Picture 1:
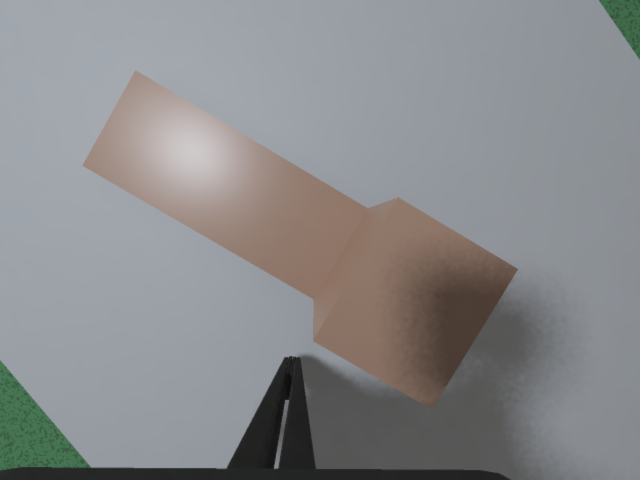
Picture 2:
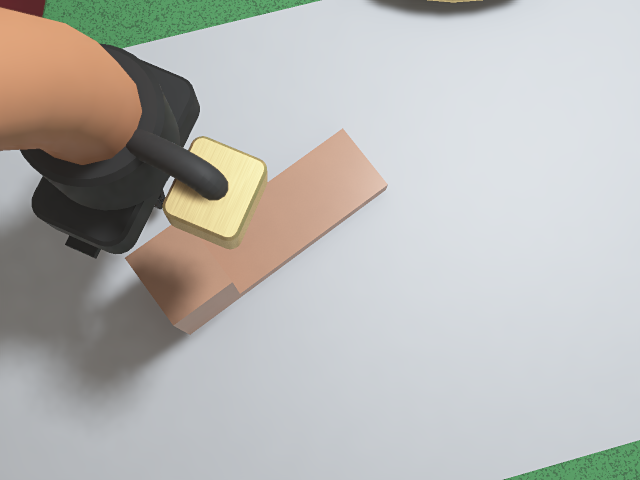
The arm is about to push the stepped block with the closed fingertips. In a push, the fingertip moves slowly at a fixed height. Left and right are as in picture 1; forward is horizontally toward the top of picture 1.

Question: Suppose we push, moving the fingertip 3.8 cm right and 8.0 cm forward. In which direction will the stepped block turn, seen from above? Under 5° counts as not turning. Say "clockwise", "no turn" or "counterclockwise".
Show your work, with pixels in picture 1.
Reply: The push goes from [292, 368] to [369, 205].
In picture 1, it goes mostly up.
The center of mass is at [322, 244].
The push's line passes right of the center of mass.
Pushing up, right of the center of mass, turns it counterclockwise.
Answer: counterclockwise
